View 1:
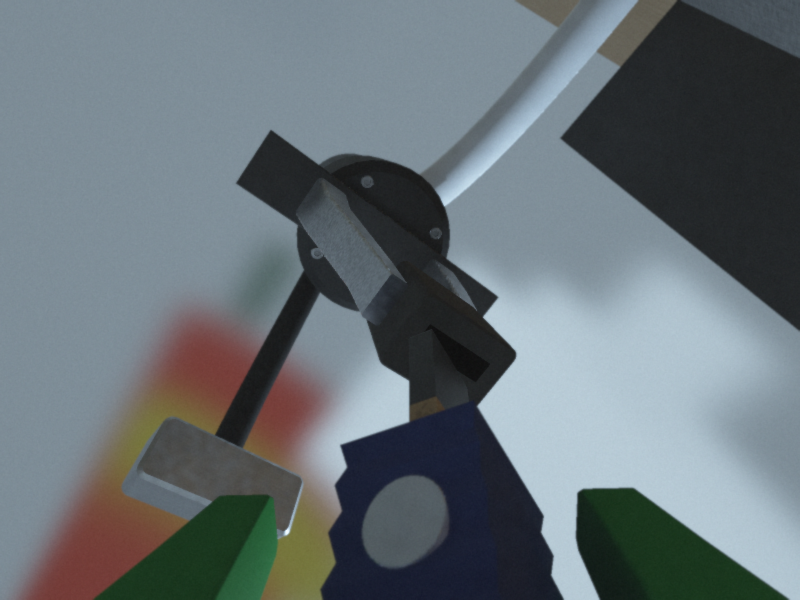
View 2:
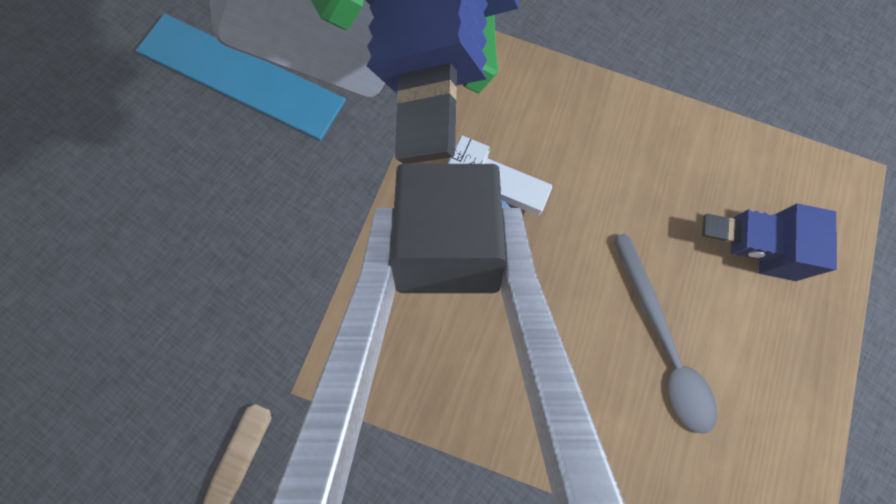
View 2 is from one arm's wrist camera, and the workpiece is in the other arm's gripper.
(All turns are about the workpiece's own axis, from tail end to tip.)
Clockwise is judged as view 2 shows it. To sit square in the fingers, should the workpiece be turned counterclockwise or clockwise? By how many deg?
24 degrees counterclockwise
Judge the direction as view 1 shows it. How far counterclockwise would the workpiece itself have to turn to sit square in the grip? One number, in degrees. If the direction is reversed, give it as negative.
-24
